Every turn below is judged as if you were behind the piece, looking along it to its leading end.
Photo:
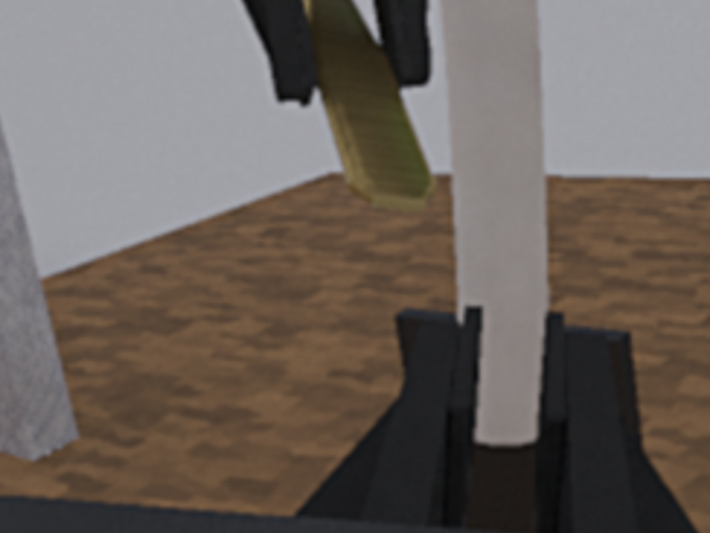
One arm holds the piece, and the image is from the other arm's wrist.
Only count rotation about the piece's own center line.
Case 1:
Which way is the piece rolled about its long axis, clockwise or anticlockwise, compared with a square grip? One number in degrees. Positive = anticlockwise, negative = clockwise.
18
